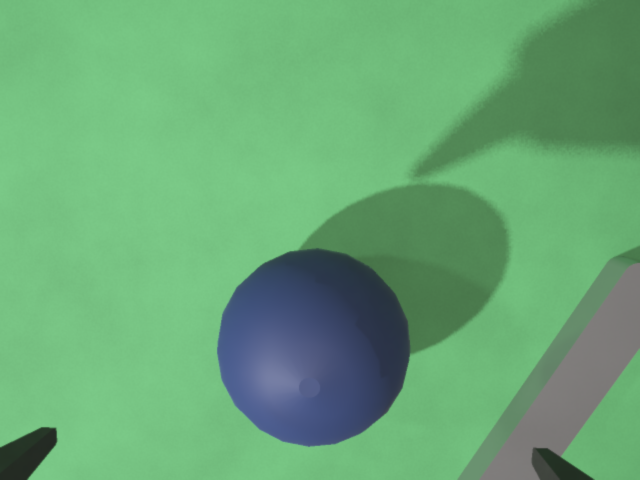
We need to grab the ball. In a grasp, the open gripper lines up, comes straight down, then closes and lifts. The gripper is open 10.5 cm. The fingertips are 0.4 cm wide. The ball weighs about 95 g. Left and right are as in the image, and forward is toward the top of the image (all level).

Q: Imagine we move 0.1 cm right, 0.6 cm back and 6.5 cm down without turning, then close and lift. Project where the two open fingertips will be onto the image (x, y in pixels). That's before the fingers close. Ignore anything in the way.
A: [159, 348] and [460, 360]

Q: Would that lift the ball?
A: Yes
